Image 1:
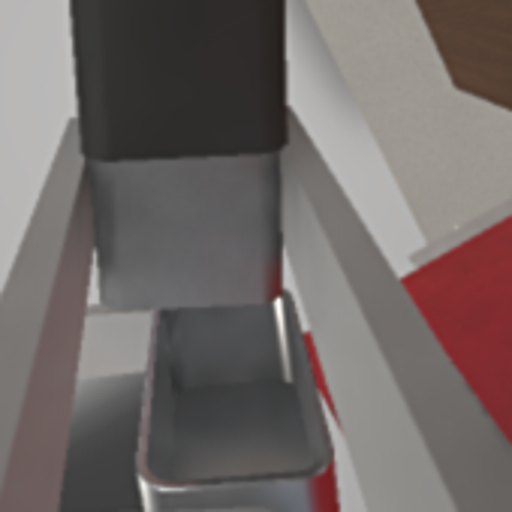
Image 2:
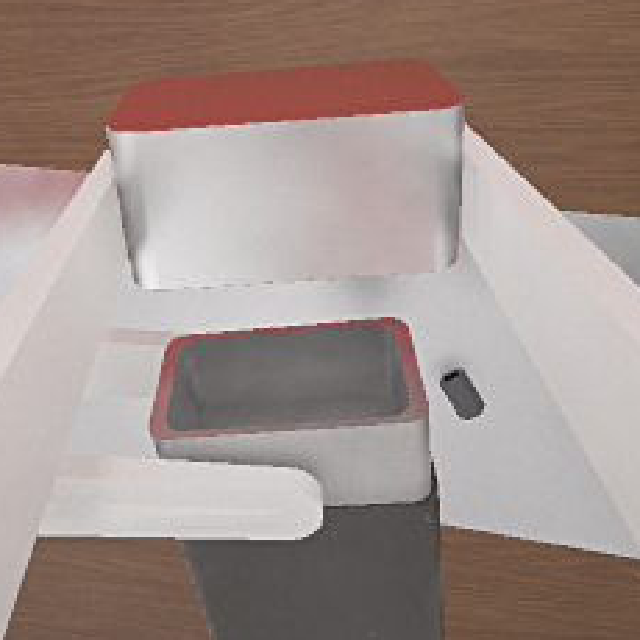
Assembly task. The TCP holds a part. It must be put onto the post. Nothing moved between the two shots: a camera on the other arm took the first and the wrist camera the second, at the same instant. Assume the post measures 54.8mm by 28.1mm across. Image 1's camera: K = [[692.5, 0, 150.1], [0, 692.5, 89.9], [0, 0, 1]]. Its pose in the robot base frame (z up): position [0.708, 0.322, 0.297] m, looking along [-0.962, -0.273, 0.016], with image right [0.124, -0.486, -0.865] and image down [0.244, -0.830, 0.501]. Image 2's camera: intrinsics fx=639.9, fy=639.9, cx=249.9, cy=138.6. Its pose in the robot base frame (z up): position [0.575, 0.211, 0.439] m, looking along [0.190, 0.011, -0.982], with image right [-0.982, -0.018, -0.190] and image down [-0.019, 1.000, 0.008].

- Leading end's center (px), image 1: (226, 366)
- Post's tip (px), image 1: (185, 236)
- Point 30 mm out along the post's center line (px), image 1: (193, 384)
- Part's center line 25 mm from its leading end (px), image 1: (242, 470)
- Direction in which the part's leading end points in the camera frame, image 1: [-0.15, -0.96, -0.23]
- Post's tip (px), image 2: (284, 373)
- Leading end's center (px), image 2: (290, 235)
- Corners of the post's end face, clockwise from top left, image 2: (168, 336), (406, 315), (432, 421), (144, 441)
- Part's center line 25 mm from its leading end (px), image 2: (282, 115)
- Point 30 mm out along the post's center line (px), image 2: (263, 257)
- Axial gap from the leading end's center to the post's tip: 29.5 mm
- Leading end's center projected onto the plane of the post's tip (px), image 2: (308, 347)
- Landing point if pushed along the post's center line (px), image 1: (220, 225)

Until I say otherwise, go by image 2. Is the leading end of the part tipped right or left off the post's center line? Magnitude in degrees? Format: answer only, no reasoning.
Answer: Left, 4°

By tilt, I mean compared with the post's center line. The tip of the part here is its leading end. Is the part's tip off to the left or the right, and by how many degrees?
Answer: The left, 4°

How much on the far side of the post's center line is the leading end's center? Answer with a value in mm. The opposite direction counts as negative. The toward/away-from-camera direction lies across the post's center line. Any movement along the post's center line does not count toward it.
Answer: 6.3

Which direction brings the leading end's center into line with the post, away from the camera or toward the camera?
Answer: Toward

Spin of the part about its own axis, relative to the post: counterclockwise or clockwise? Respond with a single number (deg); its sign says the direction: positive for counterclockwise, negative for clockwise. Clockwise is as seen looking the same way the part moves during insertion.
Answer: 3

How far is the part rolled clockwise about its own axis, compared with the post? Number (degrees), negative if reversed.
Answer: -3

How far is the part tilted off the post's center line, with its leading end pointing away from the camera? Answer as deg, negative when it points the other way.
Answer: -5

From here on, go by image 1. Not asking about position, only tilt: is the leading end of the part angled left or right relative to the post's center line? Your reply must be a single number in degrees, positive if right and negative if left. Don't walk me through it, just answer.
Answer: -5

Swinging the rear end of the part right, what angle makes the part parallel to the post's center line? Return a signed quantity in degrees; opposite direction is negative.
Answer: -5
